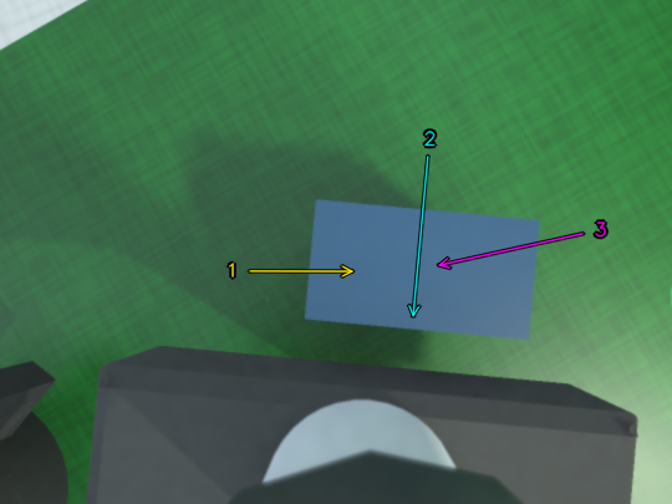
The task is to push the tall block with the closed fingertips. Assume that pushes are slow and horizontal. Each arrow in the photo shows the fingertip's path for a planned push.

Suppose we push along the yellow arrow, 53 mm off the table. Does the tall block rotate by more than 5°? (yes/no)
no
